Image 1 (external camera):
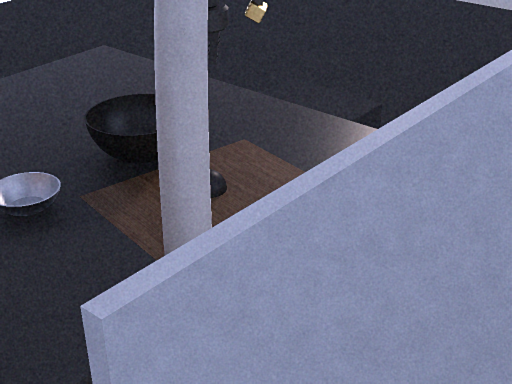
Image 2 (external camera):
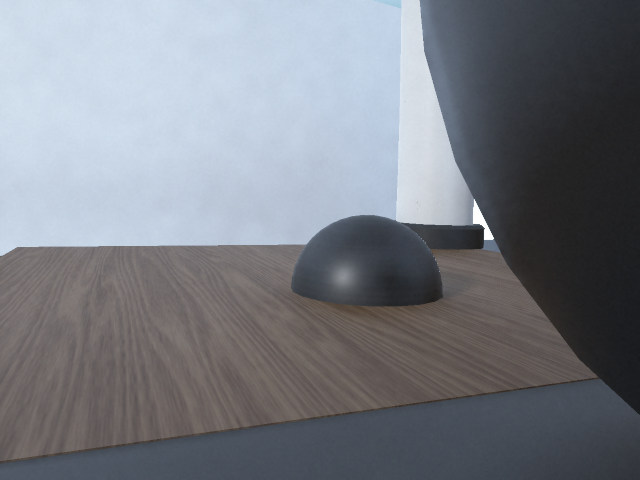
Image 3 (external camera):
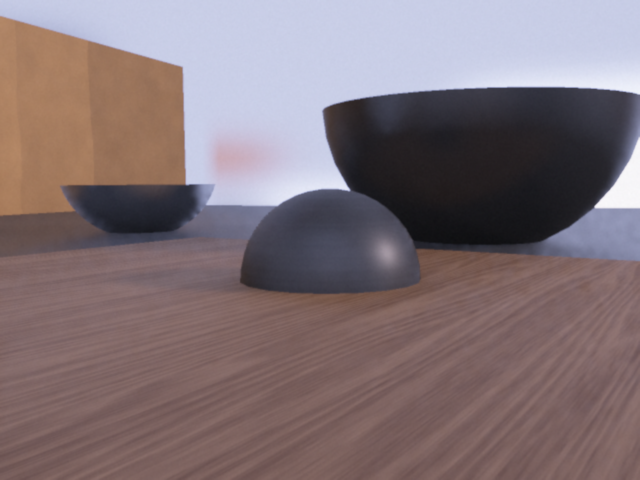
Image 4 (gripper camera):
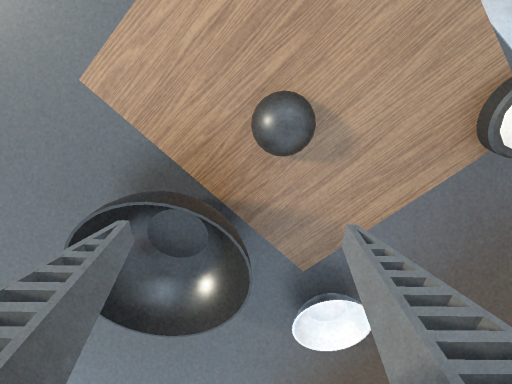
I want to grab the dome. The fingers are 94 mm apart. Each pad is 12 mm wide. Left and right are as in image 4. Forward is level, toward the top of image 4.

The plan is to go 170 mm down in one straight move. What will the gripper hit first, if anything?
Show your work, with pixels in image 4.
Path of the gripper's tip: [238, 233] to [246, 126]
Height above the table: 196 mm to 26 mm
After 163 mm, a finger hits the dome at [294, 133].
Answer: The dome
